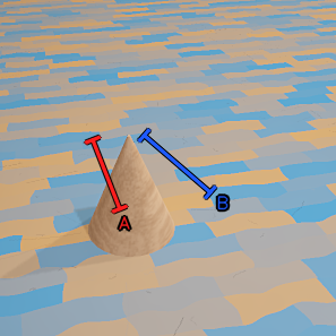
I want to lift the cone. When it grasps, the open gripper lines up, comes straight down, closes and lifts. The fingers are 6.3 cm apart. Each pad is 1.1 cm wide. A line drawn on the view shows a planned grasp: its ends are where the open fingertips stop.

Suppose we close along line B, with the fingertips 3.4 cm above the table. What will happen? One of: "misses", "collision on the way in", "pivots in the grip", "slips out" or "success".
misses
